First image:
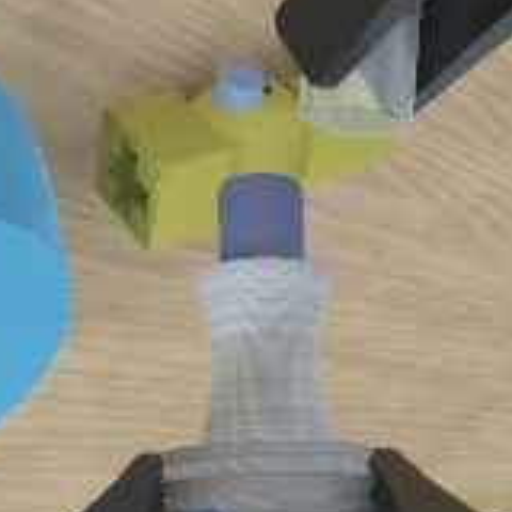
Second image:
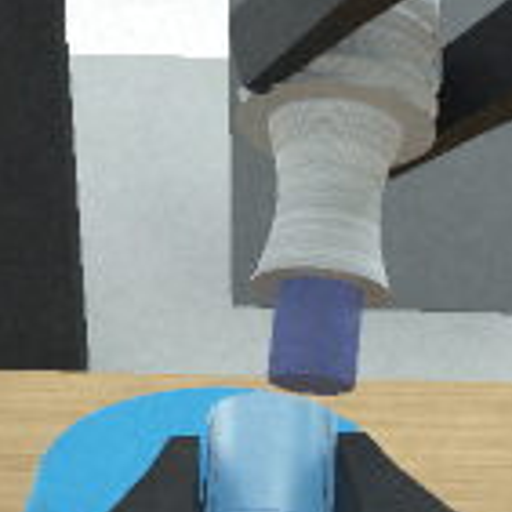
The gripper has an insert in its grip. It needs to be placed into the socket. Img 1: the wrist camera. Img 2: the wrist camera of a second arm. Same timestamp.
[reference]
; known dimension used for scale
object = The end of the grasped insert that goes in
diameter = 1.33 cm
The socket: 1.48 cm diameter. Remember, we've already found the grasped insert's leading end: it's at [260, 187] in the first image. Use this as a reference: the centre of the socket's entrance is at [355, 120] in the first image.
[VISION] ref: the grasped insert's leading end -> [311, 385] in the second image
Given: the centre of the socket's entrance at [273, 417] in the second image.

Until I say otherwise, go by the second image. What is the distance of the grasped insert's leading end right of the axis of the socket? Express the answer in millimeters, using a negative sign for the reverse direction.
5.0

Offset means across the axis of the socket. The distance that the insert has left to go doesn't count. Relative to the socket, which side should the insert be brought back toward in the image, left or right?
Left

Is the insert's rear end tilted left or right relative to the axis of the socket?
Right

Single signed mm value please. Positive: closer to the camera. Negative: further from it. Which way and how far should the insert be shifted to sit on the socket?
13.4

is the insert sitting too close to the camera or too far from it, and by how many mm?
too far from the camera, 13.4 mm

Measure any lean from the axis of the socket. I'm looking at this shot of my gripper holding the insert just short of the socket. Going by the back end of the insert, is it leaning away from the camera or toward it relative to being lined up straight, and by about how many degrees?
Toward the camera, 9.9°

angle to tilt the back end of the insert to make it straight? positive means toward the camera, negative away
-9.9°
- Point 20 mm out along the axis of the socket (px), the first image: [345, 248]
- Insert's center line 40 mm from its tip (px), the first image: [266, 441]
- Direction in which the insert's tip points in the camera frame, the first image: [-0.03, -0.98, 0.20]
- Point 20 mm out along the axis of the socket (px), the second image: [281, 287]
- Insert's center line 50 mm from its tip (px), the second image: [339, 82]
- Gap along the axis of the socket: 10.9 mm
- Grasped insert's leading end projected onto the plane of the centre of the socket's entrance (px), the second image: [308, 453]
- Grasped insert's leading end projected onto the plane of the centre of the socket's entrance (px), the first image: [266, 119]

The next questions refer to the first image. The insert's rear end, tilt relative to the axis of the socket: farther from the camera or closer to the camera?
Closer

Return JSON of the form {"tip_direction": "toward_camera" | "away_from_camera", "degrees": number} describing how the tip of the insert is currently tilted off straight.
{"tip_direction": "away_from_camera", "degrees": 8.1}
